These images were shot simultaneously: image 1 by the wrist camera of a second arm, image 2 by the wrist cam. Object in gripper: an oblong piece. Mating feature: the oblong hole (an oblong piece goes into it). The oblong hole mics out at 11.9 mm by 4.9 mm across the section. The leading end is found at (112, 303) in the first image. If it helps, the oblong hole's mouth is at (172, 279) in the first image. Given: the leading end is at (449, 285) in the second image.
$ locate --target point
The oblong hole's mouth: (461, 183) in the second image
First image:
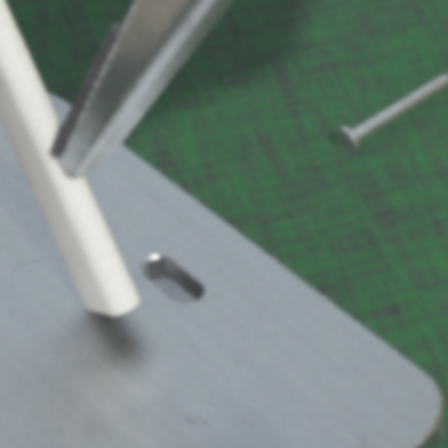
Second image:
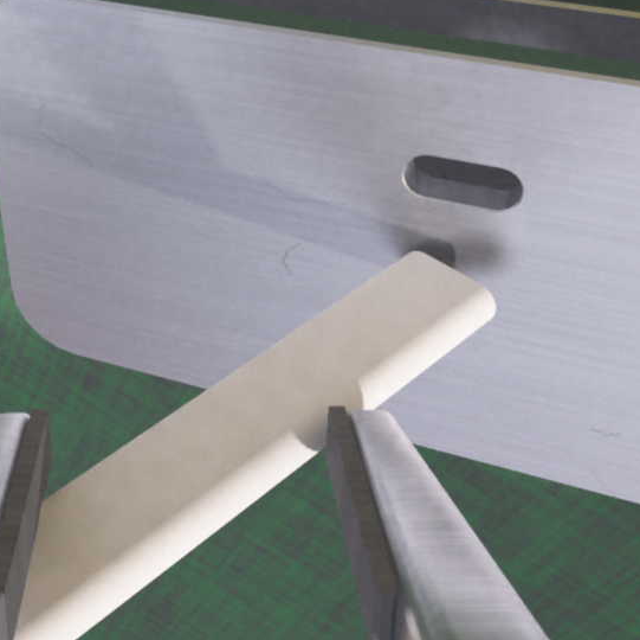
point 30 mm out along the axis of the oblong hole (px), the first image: (153, 113)
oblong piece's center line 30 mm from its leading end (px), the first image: (26, 114)
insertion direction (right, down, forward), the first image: [0.01, 0.85, 0.53]
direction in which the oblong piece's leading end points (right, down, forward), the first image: [0.35, 0.91, 0.24]
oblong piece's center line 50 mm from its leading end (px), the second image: (65, 562)
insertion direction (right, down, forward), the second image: [0.37, -0.55, 0.75]
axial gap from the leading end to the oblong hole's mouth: 2.7 mm
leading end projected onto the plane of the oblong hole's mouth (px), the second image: (454, 270)
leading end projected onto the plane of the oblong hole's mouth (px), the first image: (114, 317)
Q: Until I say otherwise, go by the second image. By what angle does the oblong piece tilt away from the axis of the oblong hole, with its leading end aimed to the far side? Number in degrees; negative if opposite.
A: -8
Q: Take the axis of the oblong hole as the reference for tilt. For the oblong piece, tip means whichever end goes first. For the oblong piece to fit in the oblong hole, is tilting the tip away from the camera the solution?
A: Yes
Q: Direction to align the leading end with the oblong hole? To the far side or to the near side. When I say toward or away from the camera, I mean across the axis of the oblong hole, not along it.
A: near side
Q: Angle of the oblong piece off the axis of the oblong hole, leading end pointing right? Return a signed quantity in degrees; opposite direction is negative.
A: +25
